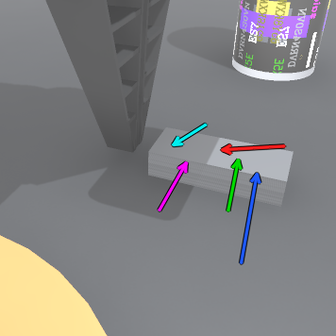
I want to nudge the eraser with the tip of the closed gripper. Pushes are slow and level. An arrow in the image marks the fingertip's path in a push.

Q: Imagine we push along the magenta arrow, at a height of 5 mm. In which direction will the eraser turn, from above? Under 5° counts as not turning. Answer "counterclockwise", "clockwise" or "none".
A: clockwise

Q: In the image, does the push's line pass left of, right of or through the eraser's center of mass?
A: Left of it

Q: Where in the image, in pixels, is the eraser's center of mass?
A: (218, 163)

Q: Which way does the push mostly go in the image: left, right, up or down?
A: up

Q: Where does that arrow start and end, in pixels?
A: From (159, 209) to (186, 163)
